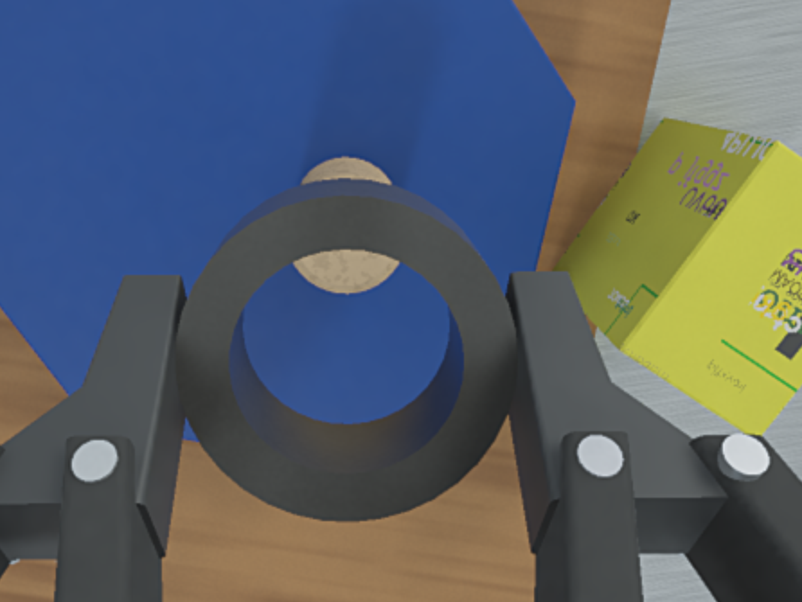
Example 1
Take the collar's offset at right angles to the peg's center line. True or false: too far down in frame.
True
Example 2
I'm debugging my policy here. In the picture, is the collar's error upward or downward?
Downward
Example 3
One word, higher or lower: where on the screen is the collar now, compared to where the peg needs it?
lower
